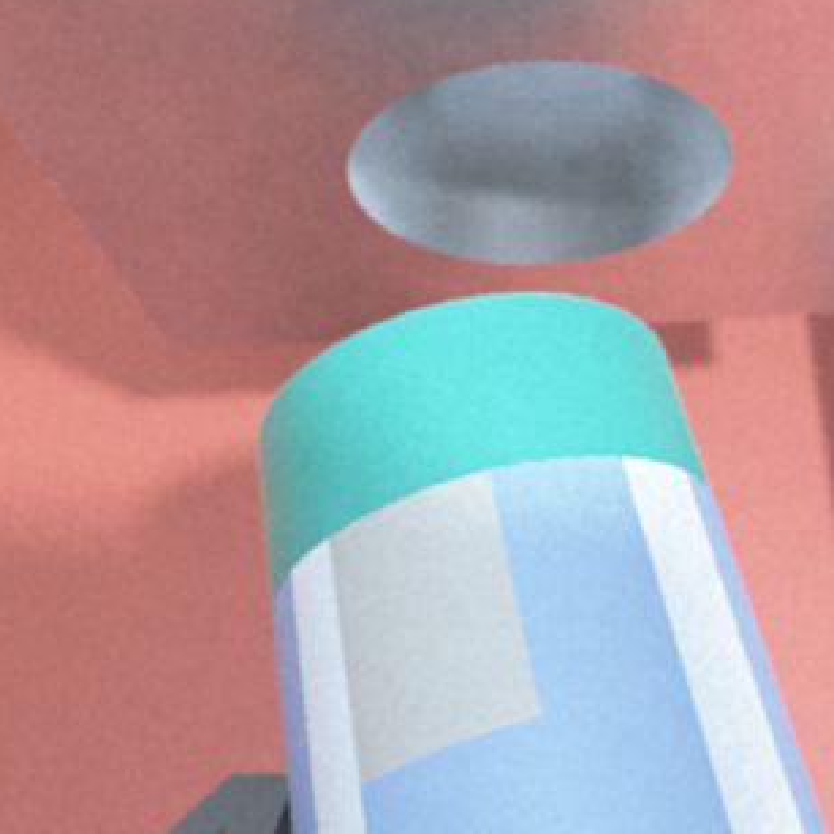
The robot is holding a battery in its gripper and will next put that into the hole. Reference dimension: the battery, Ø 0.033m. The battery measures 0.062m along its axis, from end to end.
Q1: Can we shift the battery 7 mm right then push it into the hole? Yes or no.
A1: No. Swing the battery's tail end 10° left and 9° away from the camera, pivoting on its leading end. Then make that move, and guide it straight in.
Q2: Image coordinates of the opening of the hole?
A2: [543, 176]
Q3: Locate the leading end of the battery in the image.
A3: [468, 412]
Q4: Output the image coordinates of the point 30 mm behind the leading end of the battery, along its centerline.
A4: [553, 805]
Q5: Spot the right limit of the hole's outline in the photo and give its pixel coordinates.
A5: [731, 170]
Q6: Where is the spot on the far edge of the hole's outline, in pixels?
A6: [541, 263]
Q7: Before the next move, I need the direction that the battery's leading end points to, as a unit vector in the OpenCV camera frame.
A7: [-0.26, -0.75, 0.61]
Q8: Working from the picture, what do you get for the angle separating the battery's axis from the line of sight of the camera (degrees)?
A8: 61°
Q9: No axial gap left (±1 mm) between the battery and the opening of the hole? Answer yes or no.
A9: No
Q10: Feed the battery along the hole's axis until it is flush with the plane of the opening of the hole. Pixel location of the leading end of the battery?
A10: [466, 180]
